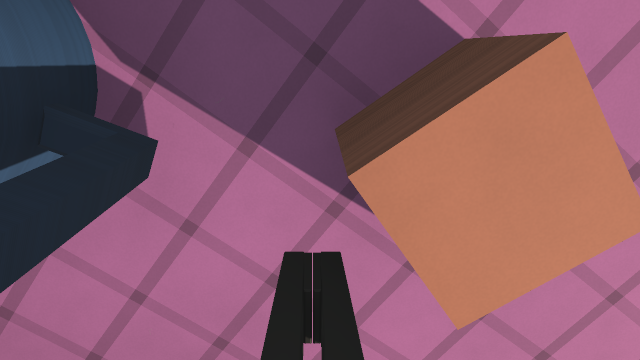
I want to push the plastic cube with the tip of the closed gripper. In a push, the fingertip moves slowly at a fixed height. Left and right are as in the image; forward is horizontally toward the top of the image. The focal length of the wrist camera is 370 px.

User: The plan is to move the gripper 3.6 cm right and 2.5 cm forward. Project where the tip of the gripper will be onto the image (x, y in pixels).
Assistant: (445, 194)

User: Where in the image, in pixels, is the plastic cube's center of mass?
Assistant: (461, 167)

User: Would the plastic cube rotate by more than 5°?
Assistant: No.
